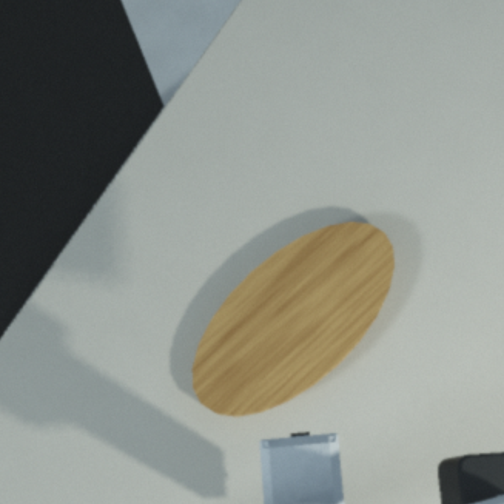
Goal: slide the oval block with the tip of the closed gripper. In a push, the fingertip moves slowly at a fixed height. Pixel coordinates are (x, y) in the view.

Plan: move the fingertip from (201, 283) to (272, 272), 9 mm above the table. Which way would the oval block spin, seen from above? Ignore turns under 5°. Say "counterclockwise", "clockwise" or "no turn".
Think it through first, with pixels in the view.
In the view, it goes mostly right.
The center of mass is at (295, 317).
The push's line passes above the center of mass.
Pushing right, above the center of mass, turns it clockwise.
Answer: clockwise
